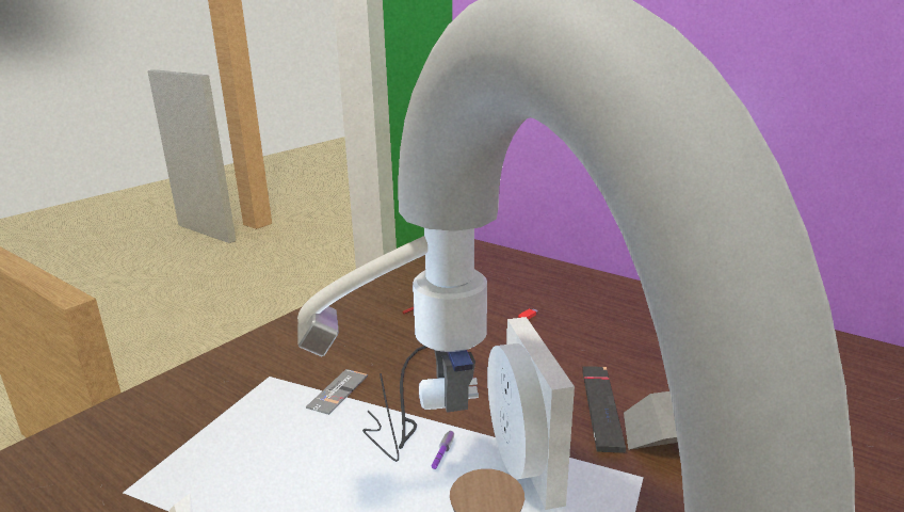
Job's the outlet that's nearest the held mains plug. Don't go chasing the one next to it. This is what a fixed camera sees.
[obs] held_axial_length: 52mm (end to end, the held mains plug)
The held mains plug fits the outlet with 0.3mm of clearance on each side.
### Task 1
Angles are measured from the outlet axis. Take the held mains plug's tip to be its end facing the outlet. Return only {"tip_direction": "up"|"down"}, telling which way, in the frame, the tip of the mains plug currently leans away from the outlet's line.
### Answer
{"tip_direction": "down"}
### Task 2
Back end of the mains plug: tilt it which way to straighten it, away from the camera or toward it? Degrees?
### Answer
Toward the camera, 16°
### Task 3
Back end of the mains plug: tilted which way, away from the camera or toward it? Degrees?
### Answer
Away from the camera, 16°
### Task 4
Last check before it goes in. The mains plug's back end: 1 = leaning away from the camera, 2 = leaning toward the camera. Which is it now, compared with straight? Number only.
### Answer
1
